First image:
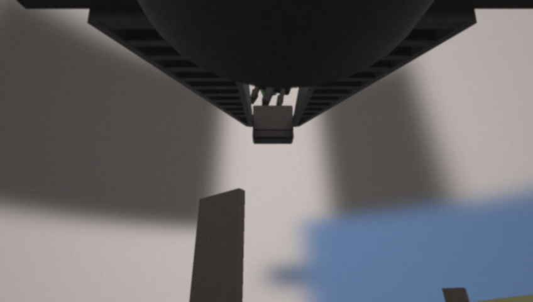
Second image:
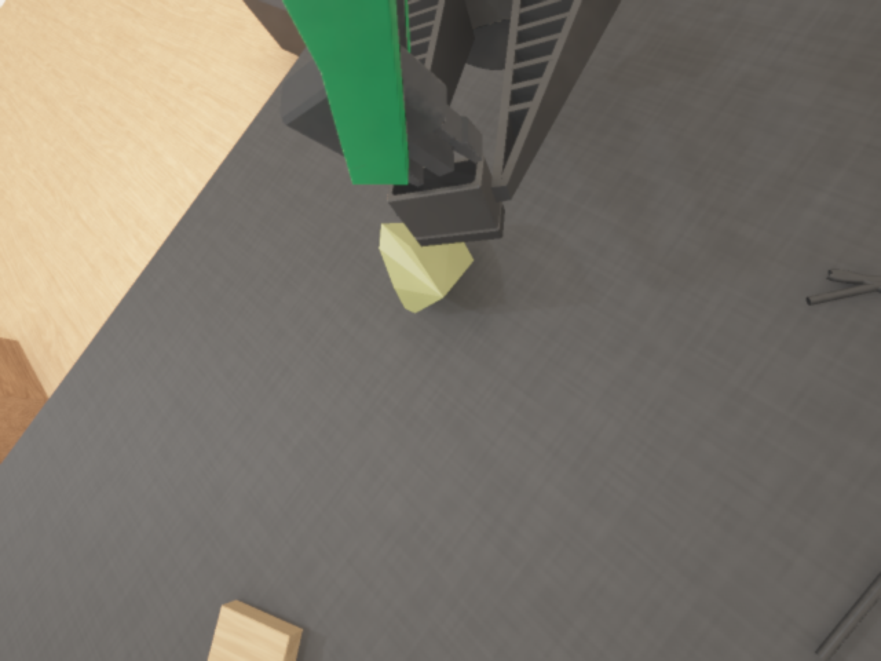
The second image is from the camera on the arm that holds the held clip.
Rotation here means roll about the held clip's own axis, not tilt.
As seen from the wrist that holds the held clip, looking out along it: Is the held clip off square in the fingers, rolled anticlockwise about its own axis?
no
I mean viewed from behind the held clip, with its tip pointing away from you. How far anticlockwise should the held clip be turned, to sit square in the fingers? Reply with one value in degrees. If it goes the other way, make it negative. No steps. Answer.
10
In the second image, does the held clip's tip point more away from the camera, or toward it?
away
